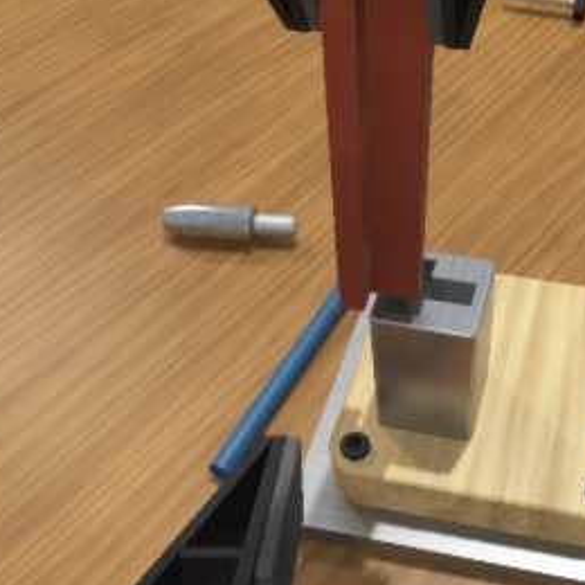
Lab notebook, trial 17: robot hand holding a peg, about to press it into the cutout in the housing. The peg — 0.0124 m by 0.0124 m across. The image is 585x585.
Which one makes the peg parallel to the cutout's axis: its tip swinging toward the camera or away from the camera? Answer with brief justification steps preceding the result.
If it were straight, the peg would be seen about 46° from end-on
It's seen about 40° from end-on
Its top leans 46 - 40 = 6° toward the camera, so its tip points away from the camera
Final answer: toward
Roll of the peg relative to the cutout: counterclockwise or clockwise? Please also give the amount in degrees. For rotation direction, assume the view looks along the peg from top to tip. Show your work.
Across its tip, its midline runs from [349, 279] to [420, 292]
Matched to the cutout, that would run from [349, 279] to [419, 293]
So it's rolled about 1° counterclockwise
Final answer: 1 deg counterclockwise
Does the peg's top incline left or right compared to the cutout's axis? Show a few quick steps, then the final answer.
Tip at [384, 286]
50 mm back along its center line: [383, 28]
If it were straight, that would be at [368, 8]
The difference has a component of 15.4 px right
At about 7.85 px/mm, that's 15.4 / 7.85 = 2.0 mm
Its top leans asin(2.0 / 50) = 2° that way, so its tip points left
Final answer: right
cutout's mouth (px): [434, 288]
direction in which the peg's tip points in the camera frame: [-0.04, 0.57, 0.82]
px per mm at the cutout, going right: 5.8
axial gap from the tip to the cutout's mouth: 2.2 mm
